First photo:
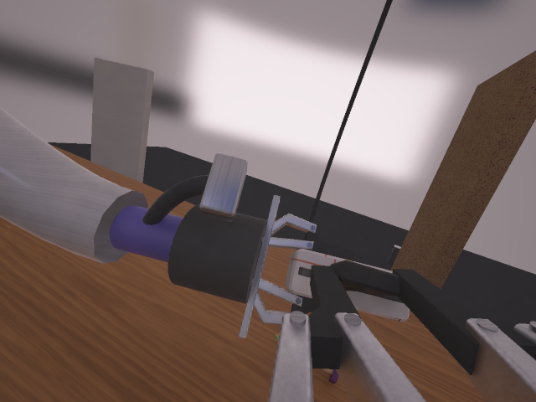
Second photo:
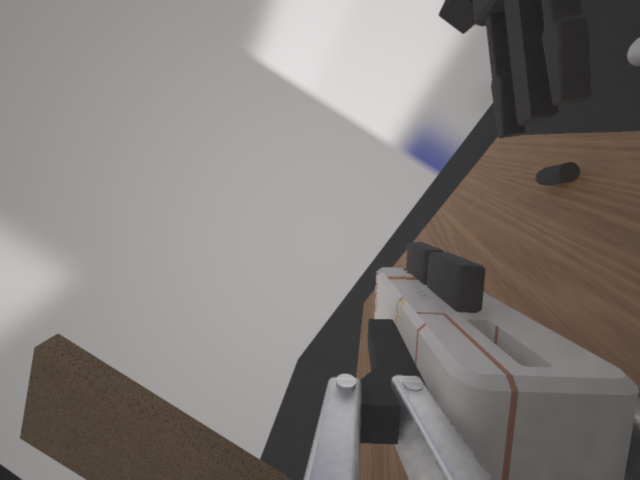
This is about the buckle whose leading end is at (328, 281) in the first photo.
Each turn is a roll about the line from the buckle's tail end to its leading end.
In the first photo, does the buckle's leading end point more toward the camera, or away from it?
Away
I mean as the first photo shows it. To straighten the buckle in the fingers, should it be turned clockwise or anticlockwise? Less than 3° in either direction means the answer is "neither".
Anticlockwise
